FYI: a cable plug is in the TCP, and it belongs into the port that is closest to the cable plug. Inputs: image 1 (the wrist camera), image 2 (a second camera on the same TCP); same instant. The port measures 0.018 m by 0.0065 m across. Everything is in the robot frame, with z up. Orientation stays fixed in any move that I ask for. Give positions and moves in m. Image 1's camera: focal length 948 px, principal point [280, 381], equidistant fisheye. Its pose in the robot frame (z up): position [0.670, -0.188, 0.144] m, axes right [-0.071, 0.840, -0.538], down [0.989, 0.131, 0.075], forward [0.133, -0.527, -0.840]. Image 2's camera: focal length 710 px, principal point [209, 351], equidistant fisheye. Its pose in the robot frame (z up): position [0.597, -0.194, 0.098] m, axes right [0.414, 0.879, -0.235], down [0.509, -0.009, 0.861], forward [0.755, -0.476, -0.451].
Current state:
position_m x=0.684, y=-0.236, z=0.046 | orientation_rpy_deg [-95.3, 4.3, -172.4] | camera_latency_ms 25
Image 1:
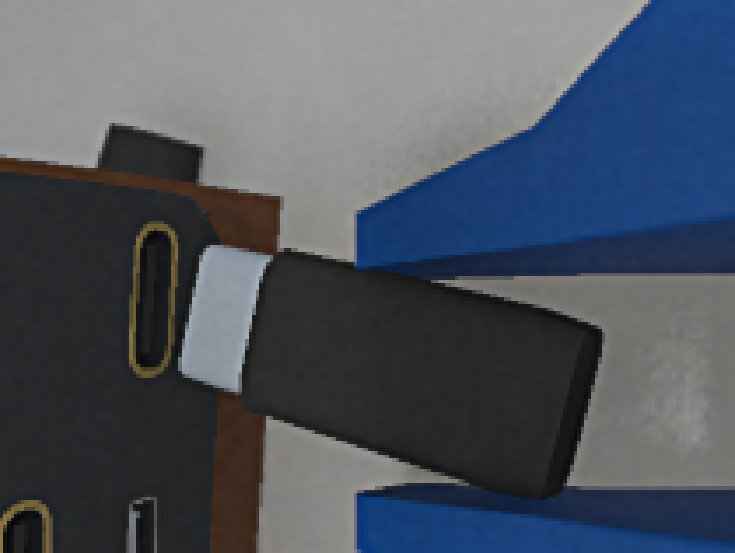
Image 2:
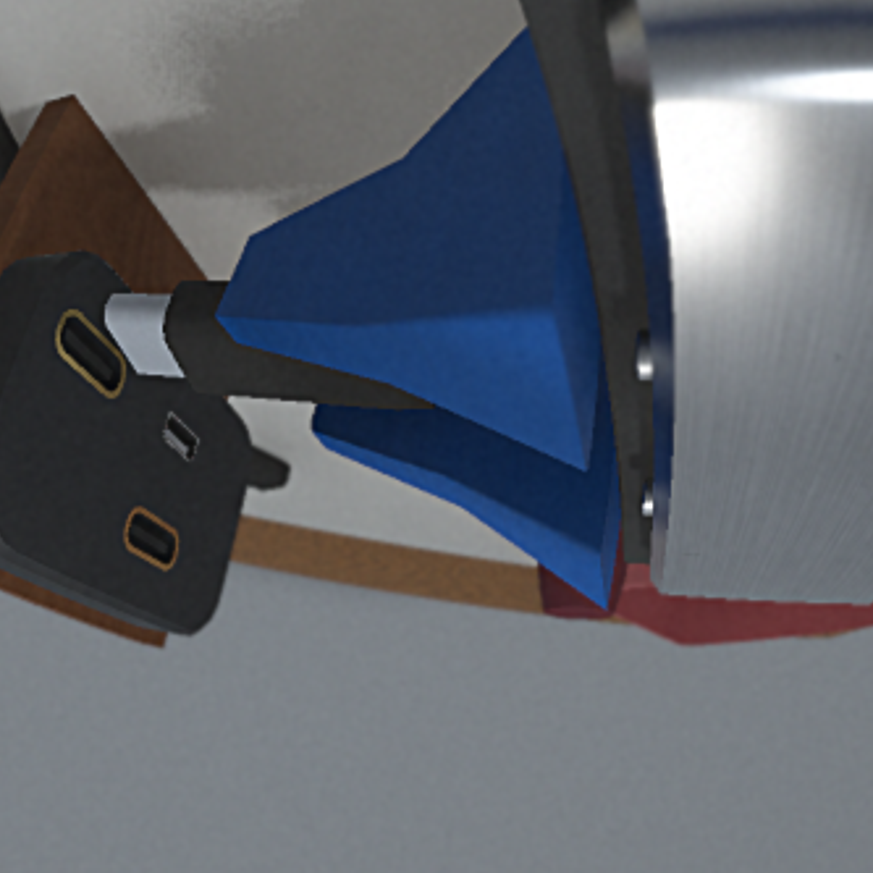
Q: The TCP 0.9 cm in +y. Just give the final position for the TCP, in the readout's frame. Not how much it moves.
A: x=0.684, y=-0.227, z=0.046
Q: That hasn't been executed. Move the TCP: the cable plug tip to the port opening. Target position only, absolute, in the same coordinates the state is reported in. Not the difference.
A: x=0.683, y=-0.241, z=0.050
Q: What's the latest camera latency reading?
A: 25 ms
